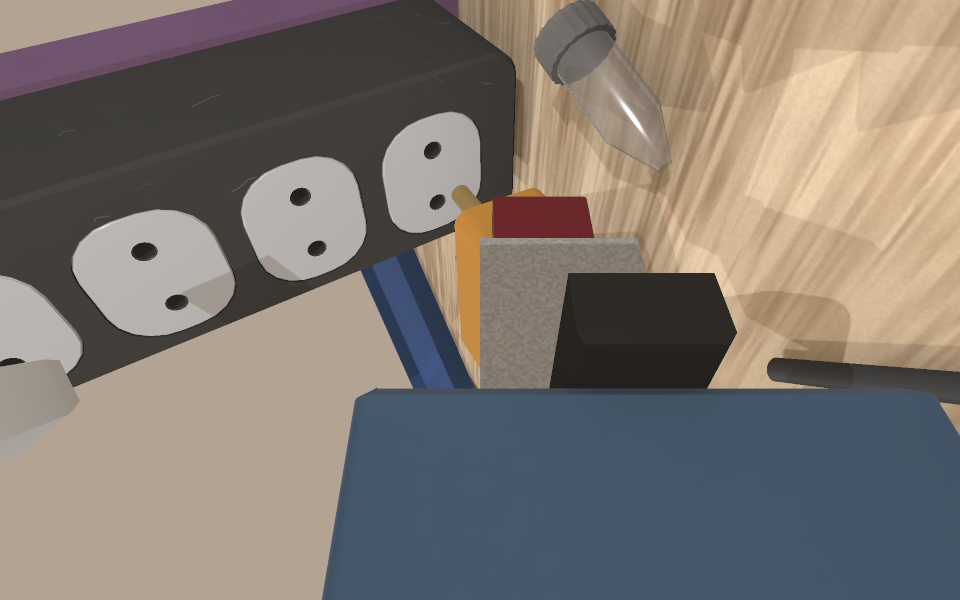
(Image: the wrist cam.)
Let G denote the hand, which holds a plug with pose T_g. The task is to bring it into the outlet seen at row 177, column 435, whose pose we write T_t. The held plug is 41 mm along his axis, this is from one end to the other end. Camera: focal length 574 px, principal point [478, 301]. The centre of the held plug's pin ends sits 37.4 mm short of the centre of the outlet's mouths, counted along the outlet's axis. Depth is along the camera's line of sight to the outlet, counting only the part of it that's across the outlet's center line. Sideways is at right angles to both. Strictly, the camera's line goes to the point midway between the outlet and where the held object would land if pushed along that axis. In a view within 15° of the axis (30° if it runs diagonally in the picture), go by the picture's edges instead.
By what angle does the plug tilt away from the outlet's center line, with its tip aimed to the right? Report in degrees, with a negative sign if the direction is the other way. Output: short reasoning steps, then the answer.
Tip at [460, 224]
10 mm back along its center line: [479, 249]
If it were straight, that would be at [482, 249]
The difference has a component of 1.4 px to the left
At about 4.38 px/mm, that's 1.4 / 4.38 = 0.3 mm
Its rear end leans asin(0.3 / 10) = 2° that way, so its tip points to the right
Final answer: 2
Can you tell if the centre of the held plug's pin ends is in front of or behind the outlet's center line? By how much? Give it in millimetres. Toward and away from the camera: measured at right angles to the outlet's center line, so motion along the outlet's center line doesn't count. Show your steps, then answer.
Tip at [460, 224], outlet at [435, 177]
Gap along the axis ≈ 37.4 mm
Pushed straight in, it lands at [394, 148]
Its miss has a component of 49.2 px toward the viewer
Scale that way ≈ 2.7 px/mm
Offset = 49.2 / 2.7 = 18.2 mm
Final answer: 18.2 mm in front
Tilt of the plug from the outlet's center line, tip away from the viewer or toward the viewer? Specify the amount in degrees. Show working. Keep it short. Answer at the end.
If it were straight, the plug would be seen about 48° from end-on
It's seen about 45° from end-on
Its rear end leans 48 - 45 = 3° toward the viewer, so its tip points away from the viewer
Final answer: 3° away
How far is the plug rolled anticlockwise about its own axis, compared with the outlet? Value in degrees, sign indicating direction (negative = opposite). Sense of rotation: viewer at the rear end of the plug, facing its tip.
-1
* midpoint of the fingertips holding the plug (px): [529, 294]
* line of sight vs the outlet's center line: 43°
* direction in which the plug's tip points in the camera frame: [-0.46, -0.64, 0.61]
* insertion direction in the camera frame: [-0.51, -0.64, 0.57]
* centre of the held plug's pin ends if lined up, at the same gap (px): [501, 250]
